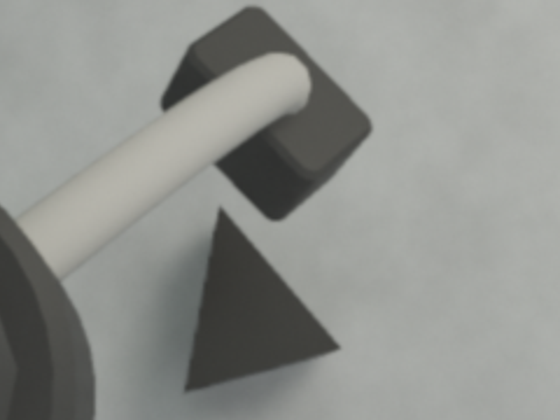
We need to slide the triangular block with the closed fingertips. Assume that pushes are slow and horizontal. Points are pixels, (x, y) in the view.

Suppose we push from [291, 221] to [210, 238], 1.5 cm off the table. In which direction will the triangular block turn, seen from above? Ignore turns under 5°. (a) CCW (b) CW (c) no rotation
a
